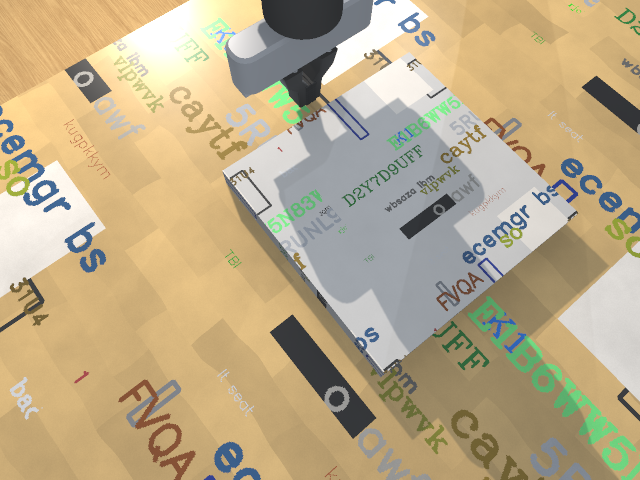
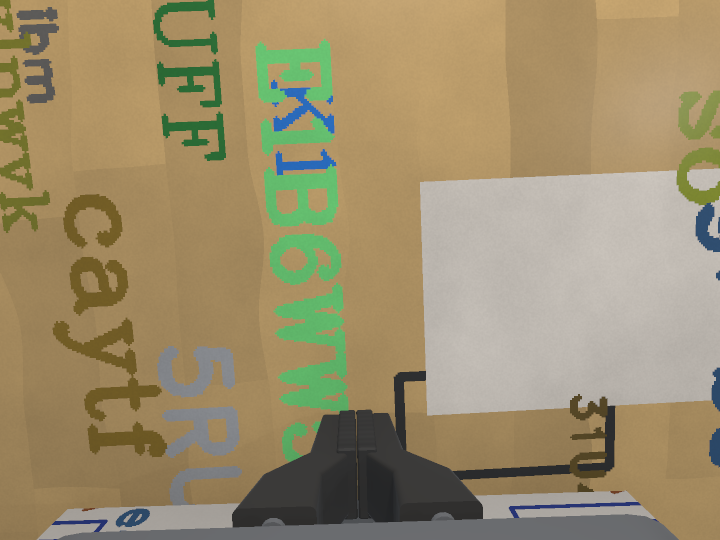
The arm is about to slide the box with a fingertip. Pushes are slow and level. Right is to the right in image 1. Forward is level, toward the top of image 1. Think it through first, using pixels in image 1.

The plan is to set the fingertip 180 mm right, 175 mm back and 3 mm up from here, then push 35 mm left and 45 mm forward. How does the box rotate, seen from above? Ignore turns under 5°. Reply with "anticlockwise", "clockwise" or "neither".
Center of mass: (396, 197)
Path: (535, 281) to (483, 227)
Looking along the push, its line passes 38 mm right of the center of mass.
Pushing on the right turns it counterclockwise.
Answer: anticlockwise
